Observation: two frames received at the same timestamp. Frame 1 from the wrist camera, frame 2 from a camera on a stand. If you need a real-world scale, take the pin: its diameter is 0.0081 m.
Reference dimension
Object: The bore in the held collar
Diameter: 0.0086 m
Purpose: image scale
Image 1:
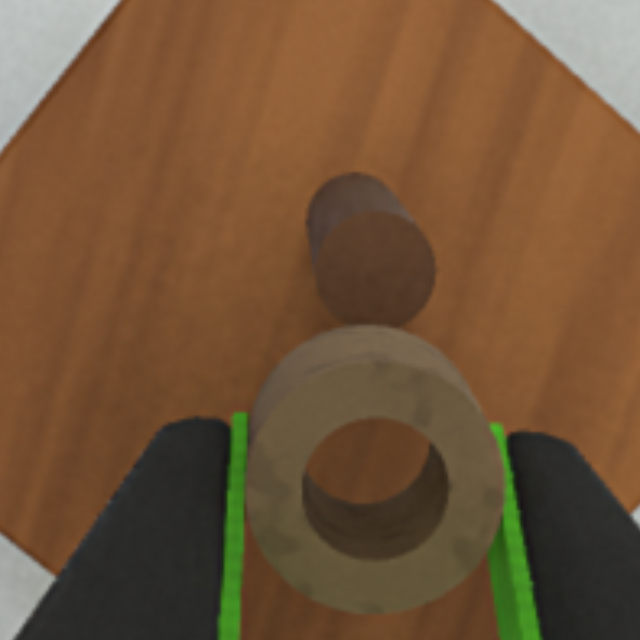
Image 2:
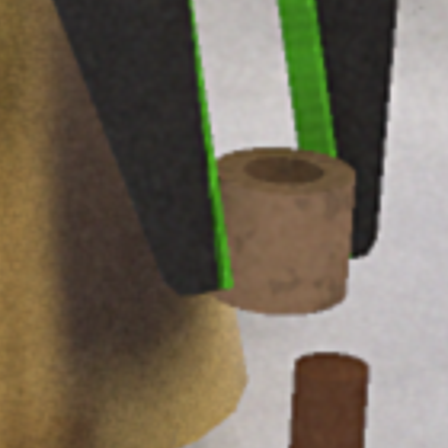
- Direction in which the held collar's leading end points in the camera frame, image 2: [-0.09, 0.93, 0.36]
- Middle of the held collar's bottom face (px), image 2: (276, 290)
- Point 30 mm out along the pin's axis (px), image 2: (350, 97)
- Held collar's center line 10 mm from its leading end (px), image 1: (372, 475)
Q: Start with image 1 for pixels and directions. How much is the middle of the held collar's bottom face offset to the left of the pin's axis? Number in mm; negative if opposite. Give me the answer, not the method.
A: 0.9
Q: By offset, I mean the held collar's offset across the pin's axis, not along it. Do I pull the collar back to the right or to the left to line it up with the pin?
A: right
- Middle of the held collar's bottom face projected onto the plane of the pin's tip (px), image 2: (273, 334)
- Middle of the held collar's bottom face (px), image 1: (364, 439)
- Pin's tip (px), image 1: (375, 272)
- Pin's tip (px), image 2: (331, 366)
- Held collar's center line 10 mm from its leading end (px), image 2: (281, 203)
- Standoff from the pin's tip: 5.0 mm
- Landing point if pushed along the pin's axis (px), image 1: (360, 423)
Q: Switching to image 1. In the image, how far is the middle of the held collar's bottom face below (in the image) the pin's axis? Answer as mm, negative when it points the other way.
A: 10.3
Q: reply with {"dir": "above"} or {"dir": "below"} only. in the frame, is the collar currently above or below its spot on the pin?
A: {"dir": "below"}
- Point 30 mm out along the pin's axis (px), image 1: (407, 346)
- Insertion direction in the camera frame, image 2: [-0.09, 0.93, 0.36]
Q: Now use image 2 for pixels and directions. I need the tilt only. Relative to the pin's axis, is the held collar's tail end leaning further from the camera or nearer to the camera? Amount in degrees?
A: 0°
